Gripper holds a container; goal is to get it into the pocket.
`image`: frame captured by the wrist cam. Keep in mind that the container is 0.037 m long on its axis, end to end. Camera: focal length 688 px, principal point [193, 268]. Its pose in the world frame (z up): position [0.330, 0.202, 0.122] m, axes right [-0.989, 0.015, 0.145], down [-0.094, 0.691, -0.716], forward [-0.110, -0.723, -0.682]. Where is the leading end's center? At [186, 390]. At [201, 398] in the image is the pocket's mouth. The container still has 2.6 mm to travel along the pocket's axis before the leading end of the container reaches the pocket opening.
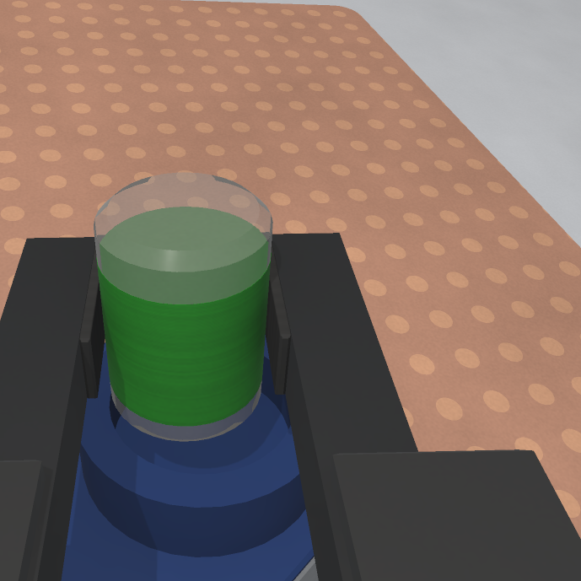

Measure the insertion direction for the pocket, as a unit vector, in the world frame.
[-0.15, 0.14, -0.98]
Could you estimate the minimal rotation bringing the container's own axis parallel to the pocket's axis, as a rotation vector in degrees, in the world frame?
[0, 0, 0]
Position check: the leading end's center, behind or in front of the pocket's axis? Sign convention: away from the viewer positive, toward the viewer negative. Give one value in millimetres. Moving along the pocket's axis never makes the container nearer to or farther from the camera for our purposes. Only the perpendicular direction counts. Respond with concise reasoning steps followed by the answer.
Leading end at [186, 390], pocket at [201, 398]
Gap along the axis ≈ 2.6 mm
Pushed straight in, it lands at [186, 401]
Its miss has a component of 2.4 px toward the viewer
Scale that way ≈ 4.17 px/mm
Offset = 2.4 / 4.17 = 0.6 mm
Answer: -0.6
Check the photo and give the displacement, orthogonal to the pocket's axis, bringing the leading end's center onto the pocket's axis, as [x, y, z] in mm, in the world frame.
[-2.7, -0.5, 0.3]
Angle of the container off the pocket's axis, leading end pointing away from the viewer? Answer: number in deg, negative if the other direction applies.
0
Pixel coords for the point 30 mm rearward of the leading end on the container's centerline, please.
[183, 247]
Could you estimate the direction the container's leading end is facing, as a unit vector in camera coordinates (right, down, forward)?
[0.01, 0.81, 0.58]
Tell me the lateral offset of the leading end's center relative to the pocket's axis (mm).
2.7 mm
